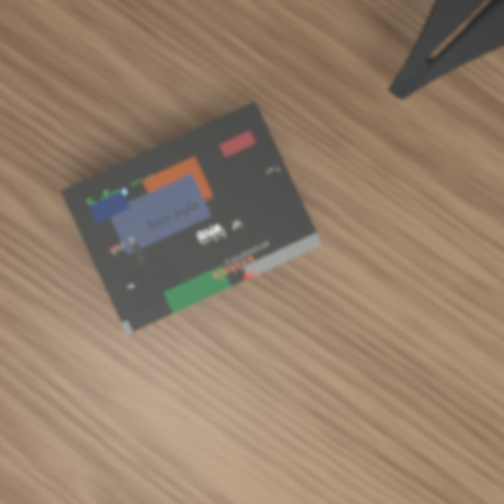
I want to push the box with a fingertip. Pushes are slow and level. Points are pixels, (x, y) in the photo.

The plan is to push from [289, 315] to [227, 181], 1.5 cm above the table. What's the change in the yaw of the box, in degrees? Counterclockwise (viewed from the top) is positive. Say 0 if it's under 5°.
48
